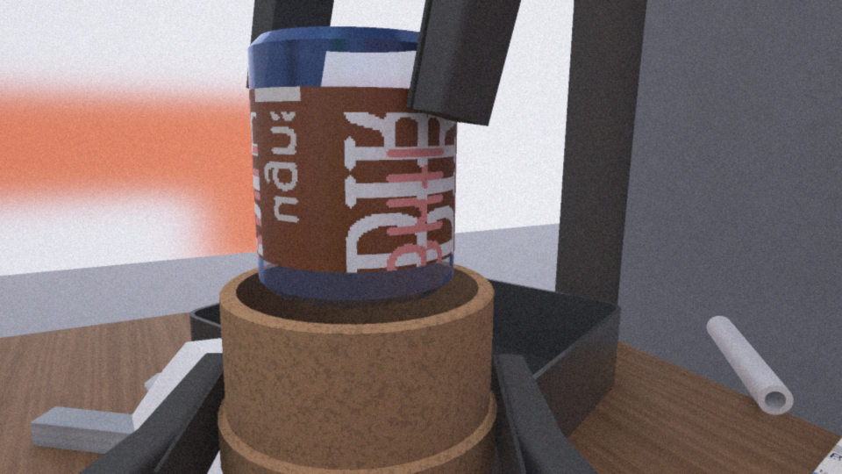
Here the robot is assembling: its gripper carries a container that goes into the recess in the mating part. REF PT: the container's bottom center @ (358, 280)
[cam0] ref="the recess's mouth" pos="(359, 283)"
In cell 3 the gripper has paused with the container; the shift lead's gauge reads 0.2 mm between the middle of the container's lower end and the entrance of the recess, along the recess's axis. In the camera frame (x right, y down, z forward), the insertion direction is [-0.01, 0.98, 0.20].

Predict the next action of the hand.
It's lined up and straight, so slide it straight in.
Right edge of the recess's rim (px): (475, 281)
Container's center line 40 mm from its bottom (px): (355, 62)
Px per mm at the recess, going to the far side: 1.5
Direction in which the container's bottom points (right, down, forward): [-0.01, 0.98, 0.20]
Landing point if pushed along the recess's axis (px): (358, 281)
